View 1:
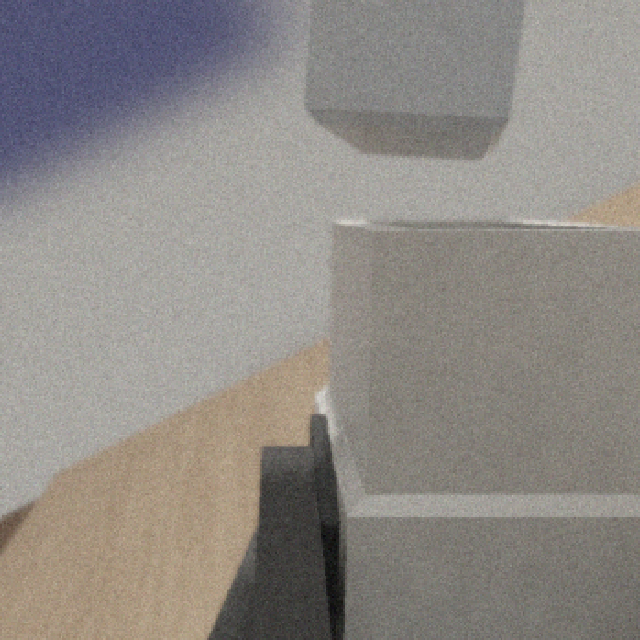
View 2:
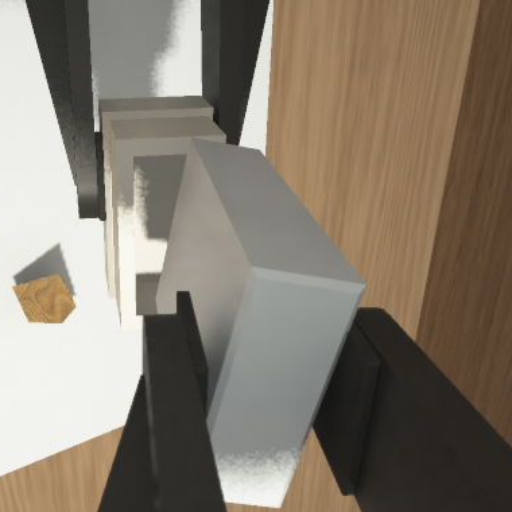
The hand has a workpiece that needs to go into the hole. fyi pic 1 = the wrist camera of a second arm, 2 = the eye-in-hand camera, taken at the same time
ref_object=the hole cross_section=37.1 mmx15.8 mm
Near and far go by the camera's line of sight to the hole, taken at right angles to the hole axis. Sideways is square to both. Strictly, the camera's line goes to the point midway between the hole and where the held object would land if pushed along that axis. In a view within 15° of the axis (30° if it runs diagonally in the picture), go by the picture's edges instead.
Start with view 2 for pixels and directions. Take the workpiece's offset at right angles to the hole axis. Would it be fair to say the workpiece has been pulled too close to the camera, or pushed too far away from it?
pulled
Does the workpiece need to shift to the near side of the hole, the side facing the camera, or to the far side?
far
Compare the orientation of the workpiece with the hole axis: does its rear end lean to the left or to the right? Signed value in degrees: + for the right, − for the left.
-3
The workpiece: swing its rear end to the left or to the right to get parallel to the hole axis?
right
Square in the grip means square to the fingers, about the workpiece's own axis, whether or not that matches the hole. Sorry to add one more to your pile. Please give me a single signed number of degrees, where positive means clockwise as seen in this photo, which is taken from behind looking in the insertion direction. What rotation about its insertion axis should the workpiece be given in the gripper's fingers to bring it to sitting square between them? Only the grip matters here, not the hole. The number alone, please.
-11
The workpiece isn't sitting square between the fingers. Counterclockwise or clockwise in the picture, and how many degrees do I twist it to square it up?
Counterclockwise, 11°
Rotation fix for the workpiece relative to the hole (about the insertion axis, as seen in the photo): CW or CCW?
CCW
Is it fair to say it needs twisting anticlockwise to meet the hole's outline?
Yes
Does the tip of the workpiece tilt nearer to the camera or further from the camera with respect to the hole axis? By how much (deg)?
2° further
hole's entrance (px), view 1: (470, 224)
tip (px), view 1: (415, 145)
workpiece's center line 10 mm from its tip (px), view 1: (428, 17)
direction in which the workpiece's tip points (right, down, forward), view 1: [-0.06, 0.95, 0.29]
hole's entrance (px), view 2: (170, 239)
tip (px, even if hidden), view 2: (204, 226)
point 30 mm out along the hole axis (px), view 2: (194, 298)
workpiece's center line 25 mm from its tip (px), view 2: (221, 275)
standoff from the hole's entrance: 7 mm
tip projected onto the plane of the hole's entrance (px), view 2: (198, 216)
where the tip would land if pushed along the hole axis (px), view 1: (412, 225)
